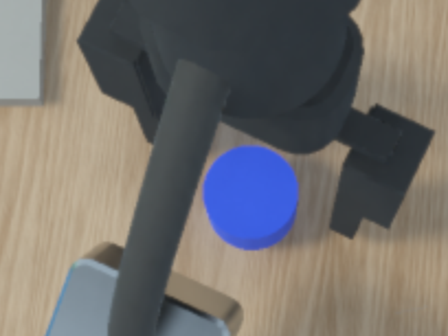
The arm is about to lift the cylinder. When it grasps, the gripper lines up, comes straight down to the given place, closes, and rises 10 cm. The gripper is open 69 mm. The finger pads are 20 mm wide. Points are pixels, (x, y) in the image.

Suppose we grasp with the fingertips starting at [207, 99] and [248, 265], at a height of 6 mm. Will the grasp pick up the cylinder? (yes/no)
yes
